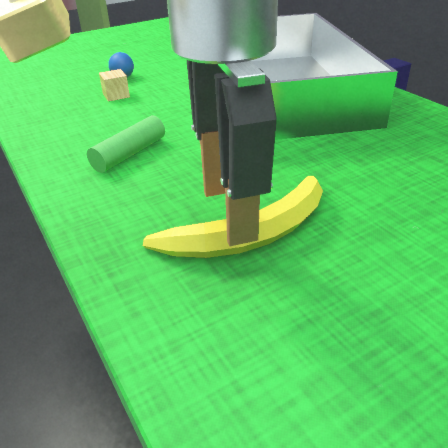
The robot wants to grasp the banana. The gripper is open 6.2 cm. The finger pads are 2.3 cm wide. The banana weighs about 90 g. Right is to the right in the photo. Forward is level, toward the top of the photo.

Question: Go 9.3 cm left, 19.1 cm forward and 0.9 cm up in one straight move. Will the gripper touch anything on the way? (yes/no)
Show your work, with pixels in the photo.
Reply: Path of the gripper's tip: (229, 215) to (144, 110)
Height above the table: 3.9 cm to 4.8 cm
Nothing is in the way.
Answer: no
